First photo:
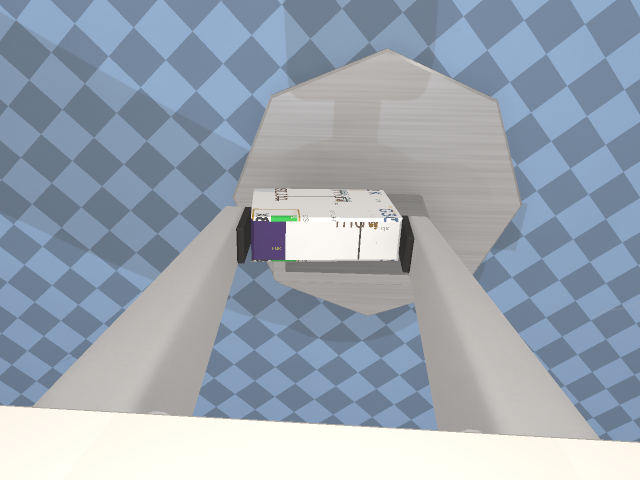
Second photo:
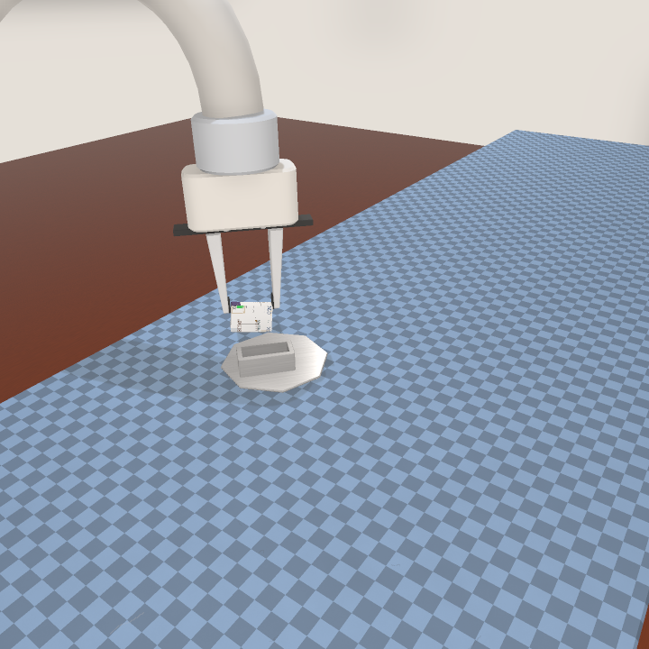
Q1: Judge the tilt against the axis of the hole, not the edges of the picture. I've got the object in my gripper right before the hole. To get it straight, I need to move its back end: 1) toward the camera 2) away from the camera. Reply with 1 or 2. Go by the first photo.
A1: 2

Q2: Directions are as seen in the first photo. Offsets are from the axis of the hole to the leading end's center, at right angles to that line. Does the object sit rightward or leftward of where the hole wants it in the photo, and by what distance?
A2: Leftward, 10.9 mm

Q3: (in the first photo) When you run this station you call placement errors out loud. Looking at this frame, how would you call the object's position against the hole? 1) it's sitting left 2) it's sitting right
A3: 1

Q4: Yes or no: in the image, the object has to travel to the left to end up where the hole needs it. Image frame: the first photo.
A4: No

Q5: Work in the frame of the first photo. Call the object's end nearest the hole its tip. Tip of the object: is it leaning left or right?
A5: Left.

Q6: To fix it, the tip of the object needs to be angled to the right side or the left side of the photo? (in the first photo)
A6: It needs to be angled to the right side.

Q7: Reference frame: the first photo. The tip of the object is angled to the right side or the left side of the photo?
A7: It is angled to the left side.

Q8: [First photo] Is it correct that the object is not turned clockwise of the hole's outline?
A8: No

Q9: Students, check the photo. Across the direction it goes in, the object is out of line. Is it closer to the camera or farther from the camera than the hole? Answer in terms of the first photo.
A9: Closer

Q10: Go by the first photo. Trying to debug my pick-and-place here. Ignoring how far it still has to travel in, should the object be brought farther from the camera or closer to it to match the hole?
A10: Farther
